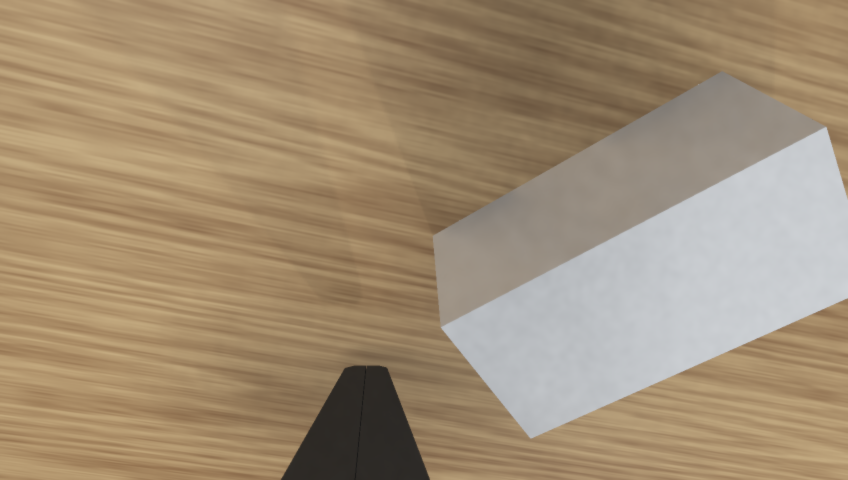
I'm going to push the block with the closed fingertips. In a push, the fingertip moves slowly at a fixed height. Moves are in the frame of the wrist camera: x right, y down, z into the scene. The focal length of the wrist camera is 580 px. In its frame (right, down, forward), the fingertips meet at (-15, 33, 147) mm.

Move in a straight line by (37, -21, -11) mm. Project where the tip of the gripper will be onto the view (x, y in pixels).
(517, 291)

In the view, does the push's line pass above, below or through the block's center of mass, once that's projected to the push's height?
Through it

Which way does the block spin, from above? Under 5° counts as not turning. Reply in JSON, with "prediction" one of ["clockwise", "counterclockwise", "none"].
{"prediction": "none"}

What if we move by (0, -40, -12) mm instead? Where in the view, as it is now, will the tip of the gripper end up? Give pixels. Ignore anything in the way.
(361, 211)
